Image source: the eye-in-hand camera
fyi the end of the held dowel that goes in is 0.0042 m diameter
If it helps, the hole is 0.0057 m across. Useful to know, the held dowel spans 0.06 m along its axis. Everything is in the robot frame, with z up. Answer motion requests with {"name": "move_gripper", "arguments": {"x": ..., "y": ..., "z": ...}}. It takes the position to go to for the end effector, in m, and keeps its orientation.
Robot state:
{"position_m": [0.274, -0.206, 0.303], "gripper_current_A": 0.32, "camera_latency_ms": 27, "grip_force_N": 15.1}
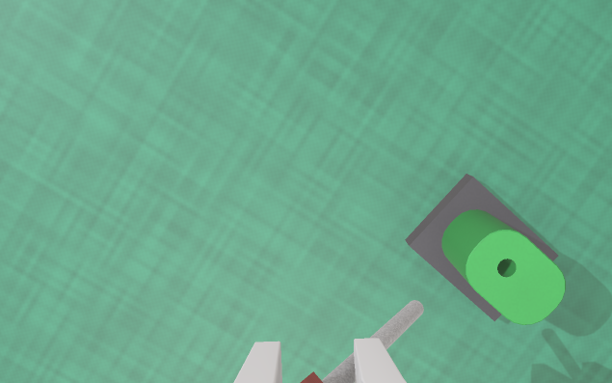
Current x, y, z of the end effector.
[0.274, -0.206, 0.303]
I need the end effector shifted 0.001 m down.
{"name": "move_gripper", "arguments": {"x": 0.274, "y": -0.206, "z": 0.302}}
